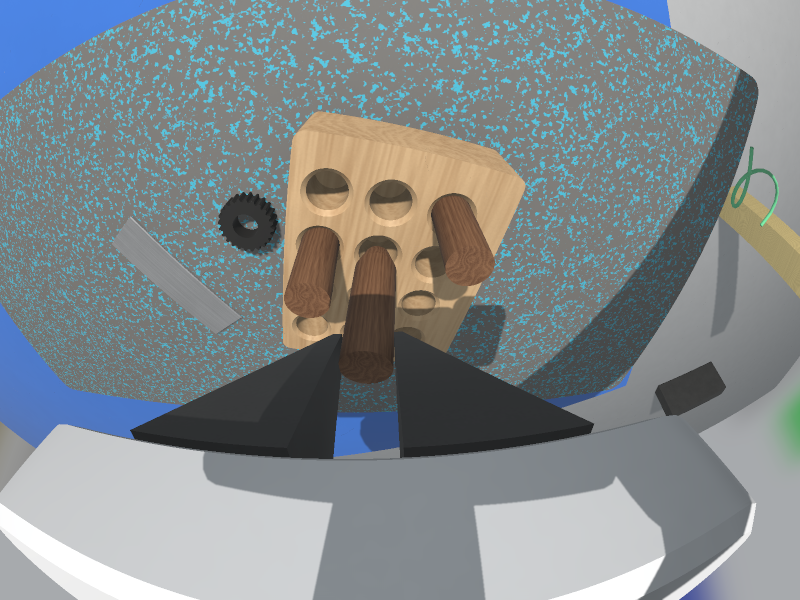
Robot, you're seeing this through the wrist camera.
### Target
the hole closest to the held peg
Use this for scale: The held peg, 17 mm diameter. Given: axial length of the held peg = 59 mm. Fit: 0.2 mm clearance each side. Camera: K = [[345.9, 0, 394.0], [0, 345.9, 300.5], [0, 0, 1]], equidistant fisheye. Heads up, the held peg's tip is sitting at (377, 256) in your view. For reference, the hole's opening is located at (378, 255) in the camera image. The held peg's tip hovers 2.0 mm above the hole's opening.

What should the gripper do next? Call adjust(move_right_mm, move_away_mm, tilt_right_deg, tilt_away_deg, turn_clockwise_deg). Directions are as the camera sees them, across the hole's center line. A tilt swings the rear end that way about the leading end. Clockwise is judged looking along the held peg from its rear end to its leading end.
adjust(0.5, 1.1, 3, 0, 0)
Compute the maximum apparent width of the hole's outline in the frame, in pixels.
39 px
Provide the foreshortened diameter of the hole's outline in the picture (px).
32 px
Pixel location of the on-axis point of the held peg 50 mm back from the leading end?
(367, 345)
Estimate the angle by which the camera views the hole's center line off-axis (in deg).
35°
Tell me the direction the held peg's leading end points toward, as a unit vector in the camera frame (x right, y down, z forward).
[0.02, -0.67, 0.74]
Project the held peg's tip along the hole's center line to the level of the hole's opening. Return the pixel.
(377, 253)
